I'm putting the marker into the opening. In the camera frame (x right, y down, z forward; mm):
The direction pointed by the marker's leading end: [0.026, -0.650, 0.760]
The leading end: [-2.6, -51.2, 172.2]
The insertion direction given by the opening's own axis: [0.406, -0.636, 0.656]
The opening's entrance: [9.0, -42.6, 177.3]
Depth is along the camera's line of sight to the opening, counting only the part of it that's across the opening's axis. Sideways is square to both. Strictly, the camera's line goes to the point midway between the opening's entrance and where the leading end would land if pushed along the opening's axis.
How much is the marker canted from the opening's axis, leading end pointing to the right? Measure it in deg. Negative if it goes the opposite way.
-16
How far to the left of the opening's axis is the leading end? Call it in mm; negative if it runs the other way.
15.1
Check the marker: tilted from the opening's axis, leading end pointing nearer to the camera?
no
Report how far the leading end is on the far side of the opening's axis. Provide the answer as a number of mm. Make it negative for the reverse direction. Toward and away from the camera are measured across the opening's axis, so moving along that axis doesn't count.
-1.5
